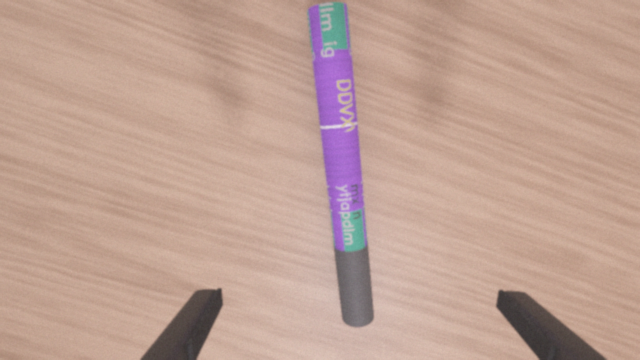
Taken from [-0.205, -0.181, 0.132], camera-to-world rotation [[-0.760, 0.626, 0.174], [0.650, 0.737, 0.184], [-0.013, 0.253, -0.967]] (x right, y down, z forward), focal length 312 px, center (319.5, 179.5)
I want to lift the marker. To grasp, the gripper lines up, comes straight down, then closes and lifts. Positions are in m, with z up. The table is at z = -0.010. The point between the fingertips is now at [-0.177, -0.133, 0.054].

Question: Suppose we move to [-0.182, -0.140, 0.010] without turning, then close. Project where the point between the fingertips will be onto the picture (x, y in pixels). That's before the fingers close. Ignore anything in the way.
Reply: [346, 213]

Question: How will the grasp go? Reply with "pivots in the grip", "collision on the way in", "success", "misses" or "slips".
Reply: misses

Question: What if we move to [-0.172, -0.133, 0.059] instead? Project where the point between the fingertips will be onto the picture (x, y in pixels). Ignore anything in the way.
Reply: [345, 317]

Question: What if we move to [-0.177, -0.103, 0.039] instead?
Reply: [408, 327]

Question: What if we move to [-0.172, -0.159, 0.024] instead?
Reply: [295, 204]

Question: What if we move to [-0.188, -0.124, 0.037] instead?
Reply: [394, 263]
